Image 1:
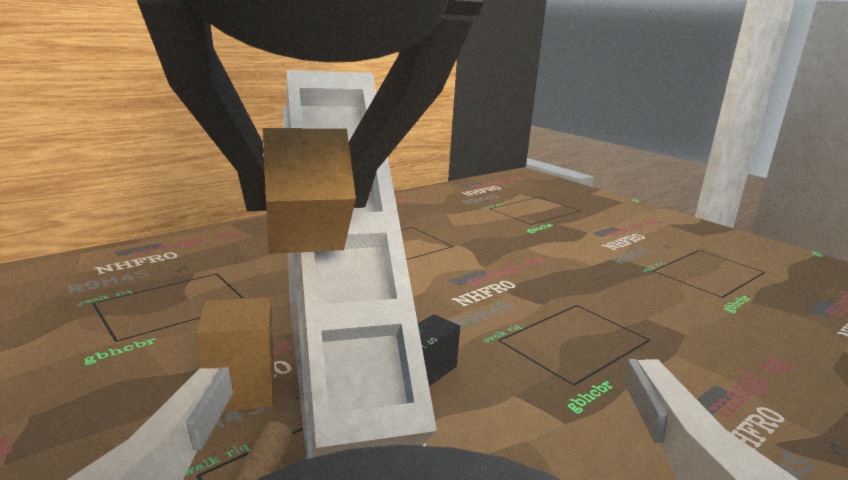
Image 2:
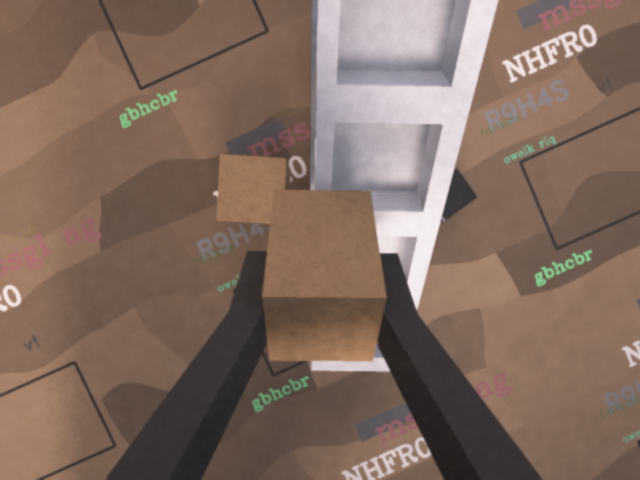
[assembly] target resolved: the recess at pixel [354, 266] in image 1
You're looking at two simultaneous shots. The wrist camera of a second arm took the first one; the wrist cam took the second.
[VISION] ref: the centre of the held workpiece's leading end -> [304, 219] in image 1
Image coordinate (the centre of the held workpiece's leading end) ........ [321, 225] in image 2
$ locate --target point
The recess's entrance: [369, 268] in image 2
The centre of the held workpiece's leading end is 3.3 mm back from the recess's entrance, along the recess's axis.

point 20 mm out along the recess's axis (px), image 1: [358, 246]
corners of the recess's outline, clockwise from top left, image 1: [312, 235], [386, 232], [397, 298], [318, 304]
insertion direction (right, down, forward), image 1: [-0.20, 0.51, 0.84]
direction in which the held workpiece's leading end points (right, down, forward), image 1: [-0.22, 0.44, 0.87]
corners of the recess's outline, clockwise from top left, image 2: [329, 235], [417, 236], [404, 296], [326, 295]
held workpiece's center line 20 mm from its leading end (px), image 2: [321, 262]
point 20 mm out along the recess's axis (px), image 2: [373, 301]
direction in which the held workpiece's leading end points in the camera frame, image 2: [0.00, -0.71, 0.71]
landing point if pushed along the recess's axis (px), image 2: [321, 220]
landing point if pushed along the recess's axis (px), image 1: [304, 222]
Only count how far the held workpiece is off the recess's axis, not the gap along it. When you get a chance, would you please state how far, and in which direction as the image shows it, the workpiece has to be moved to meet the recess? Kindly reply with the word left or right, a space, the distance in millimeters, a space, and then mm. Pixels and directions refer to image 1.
right 27 mm
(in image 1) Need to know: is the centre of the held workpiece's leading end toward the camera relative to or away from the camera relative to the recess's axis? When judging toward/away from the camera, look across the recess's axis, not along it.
away
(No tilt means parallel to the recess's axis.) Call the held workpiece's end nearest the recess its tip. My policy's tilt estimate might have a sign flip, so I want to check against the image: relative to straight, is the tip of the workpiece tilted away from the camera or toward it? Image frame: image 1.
The tip is tilted away from the camera.
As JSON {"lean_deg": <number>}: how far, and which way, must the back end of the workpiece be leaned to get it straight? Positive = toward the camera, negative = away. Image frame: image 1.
{"lean_deg": -4}
